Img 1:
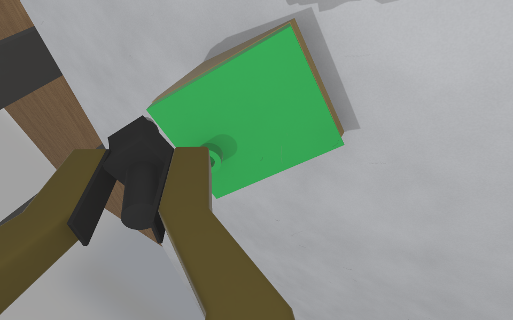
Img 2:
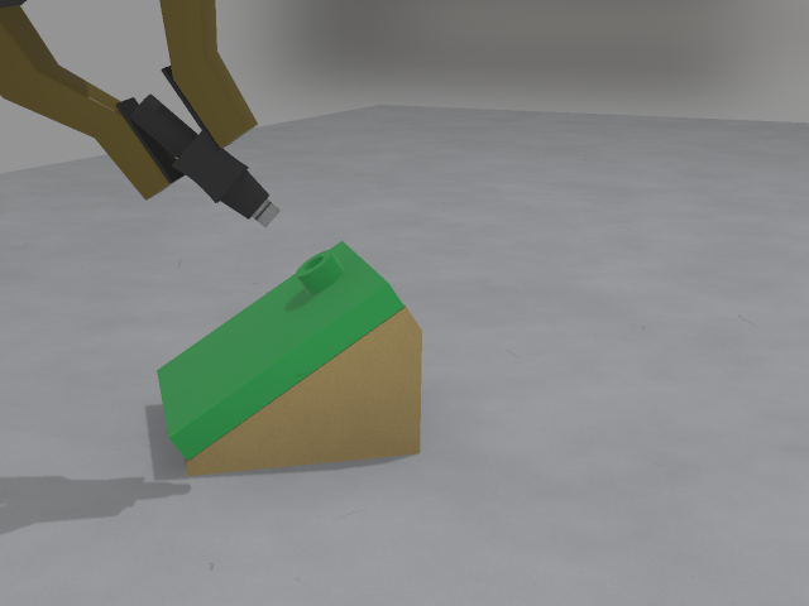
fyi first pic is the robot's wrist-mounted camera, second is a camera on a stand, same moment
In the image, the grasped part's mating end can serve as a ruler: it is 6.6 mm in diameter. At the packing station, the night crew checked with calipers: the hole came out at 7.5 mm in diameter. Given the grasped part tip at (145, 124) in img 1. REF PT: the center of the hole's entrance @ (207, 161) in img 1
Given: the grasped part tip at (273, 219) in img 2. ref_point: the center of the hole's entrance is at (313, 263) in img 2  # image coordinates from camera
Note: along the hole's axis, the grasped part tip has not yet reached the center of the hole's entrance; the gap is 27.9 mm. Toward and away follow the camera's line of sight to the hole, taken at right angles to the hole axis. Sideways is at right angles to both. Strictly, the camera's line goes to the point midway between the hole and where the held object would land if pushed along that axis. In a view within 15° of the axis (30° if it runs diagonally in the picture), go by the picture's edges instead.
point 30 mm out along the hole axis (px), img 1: (193, 200)
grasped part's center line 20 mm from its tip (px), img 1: (144, 154)
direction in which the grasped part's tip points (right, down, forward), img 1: [-0.28, -0.56, 0.78]
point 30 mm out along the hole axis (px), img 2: (260, 186)
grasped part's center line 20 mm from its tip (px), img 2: (217, 171)
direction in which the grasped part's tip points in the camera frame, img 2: [0.75, 0.64, 0.16]
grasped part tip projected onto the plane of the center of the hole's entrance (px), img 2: (327, 297)
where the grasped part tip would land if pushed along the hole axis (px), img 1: (168, 98)

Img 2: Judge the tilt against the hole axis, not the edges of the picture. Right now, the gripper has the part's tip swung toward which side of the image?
Right

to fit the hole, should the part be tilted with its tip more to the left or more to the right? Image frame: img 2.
left

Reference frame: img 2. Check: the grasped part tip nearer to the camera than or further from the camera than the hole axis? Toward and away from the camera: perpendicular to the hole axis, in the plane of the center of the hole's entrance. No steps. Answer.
nearer

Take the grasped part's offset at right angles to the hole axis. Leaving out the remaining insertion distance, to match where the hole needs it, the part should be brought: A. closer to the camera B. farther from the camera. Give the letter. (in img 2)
B

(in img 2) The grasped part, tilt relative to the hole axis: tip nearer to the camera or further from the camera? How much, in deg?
12° nearer

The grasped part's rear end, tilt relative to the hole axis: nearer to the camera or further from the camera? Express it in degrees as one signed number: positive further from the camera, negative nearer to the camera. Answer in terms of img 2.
12
